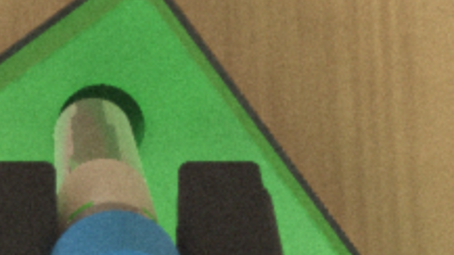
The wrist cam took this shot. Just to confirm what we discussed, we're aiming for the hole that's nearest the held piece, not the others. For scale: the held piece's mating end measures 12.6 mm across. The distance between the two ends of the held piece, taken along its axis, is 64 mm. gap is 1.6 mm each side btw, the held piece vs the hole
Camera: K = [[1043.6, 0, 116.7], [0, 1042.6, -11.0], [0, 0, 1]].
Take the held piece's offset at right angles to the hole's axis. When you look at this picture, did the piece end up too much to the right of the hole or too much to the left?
left
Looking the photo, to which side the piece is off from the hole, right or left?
Left
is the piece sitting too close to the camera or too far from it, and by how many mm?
too close to the camera, 3 mm
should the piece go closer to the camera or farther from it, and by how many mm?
farther from the camera, 3 mm
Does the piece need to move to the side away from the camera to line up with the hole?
Yes
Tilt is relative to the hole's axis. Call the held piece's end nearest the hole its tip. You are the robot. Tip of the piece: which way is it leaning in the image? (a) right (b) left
b
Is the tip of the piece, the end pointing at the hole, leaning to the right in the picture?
No
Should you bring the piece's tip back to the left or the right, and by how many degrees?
The right, 4°
